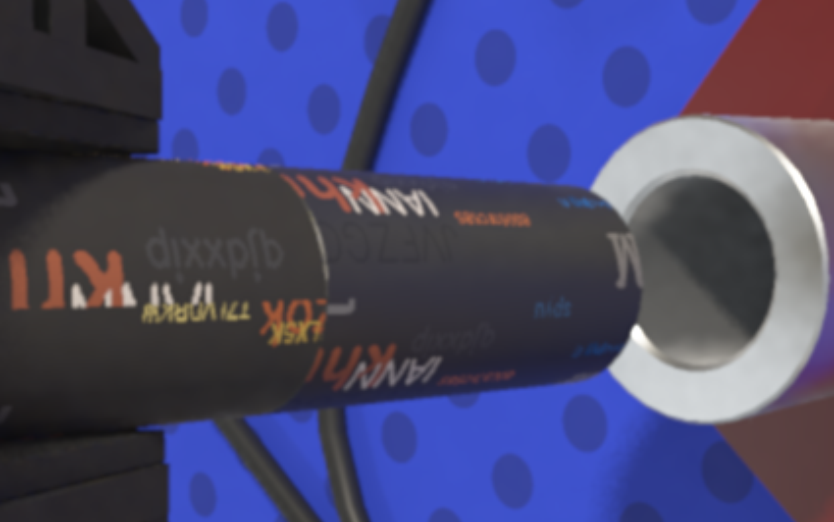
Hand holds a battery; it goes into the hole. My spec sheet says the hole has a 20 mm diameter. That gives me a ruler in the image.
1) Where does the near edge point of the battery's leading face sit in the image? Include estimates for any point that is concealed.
(644, 276)
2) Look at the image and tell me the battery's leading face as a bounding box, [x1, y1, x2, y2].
[495, 185, 644, 382]
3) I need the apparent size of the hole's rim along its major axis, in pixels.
190 px
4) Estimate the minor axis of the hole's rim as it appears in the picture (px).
155 px
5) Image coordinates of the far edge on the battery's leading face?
(495, 291)
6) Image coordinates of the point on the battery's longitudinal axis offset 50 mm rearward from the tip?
(61, 293)
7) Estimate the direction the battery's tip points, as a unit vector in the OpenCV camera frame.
[0.63, -0.01, 0.78]
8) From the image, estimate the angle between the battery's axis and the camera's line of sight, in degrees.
41 degrees
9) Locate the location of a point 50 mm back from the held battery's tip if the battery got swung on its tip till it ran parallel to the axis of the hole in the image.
(67, 335)
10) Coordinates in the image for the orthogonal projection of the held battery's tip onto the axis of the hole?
(556, 284)
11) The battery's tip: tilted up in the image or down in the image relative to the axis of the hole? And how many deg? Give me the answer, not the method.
down, 3 degrees
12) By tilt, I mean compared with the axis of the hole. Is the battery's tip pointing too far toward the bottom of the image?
Yes
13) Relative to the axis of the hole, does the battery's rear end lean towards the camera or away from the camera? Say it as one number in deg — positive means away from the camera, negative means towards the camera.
0
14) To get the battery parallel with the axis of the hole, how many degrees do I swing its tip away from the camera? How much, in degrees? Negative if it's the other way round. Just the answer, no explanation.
0
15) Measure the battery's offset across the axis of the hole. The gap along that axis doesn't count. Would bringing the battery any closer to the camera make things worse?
Yes
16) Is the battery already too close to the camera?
Yes
